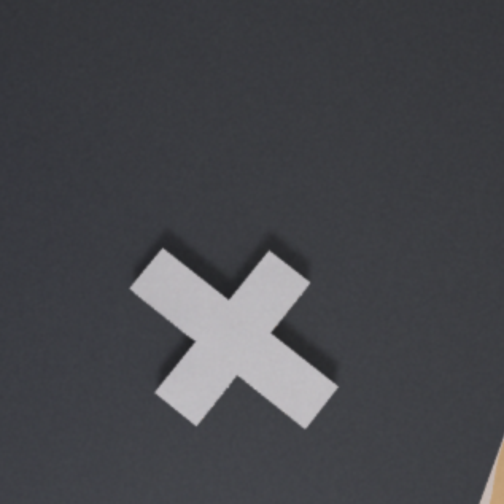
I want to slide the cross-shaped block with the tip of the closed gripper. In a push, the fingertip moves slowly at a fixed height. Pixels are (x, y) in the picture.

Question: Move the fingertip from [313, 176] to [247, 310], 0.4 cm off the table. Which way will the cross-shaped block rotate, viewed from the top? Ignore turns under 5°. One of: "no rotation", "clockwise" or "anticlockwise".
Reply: no rotation
